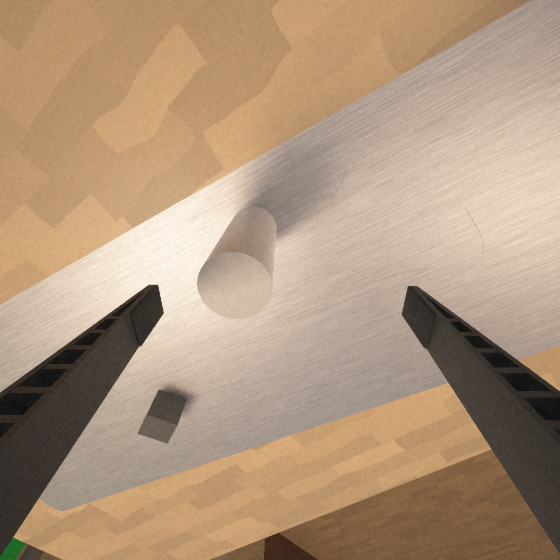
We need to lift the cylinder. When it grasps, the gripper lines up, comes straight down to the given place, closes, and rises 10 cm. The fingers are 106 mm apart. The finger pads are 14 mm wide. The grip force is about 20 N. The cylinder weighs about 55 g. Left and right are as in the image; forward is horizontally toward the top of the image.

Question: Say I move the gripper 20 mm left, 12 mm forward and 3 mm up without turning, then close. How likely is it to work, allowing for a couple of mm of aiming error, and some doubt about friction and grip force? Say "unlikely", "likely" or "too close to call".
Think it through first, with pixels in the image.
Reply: Open fingertips: (104, 276) and (363, 277)
Their height above the table: 81 mm
Way in: clear.
The fingers overlap it by 3 mm from their tips.
Width at the pads: 30 mm
Once gripped, the pads press on it head-on.
Weight: about 55 g
Center of mass: (246, 251), 3 mm horizontally from the middle of where it's gripped
The pads can hold that.
Answer: likely
